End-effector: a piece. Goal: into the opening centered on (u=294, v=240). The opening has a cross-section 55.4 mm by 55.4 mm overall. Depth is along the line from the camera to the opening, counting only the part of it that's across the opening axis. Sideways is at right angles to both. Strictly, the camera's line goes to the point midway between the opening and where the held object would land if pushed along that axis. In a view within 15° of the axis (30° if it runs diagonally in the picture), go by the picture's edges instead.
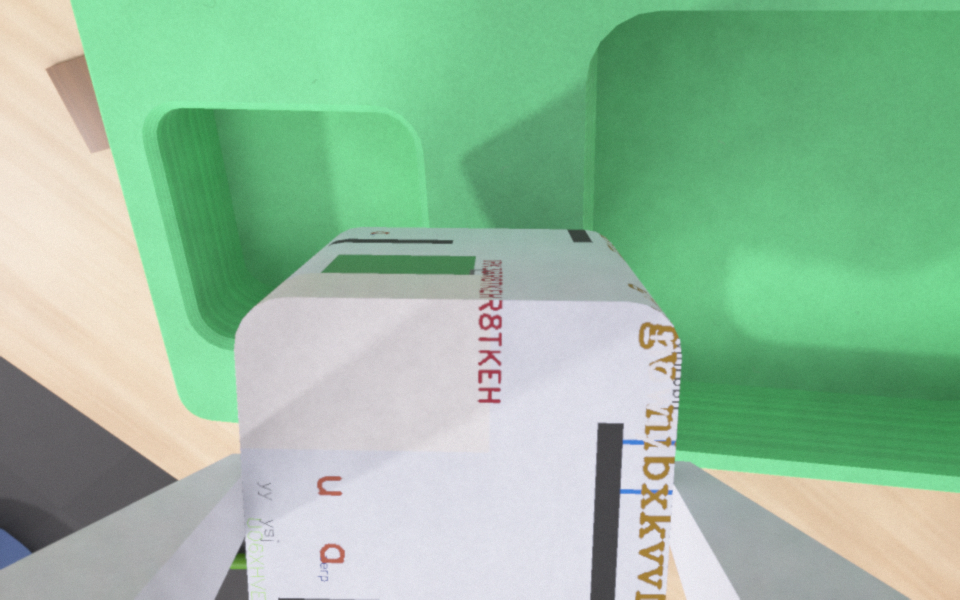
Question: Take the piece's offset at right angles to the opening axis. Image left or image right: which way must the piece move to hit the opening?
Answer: Image left

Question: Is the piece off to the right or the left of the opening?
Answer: It's off to the right.

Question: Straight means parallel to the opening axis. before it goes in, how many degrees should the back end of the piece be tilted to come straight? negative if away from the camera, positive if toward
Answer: -20°

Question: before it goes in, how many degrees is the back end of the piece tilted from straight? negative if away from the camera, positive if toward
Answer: +20°

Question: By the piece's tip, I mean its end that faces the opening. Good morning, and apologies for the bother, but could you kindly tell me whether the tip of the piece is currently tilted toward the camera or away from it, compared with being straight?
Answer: Away
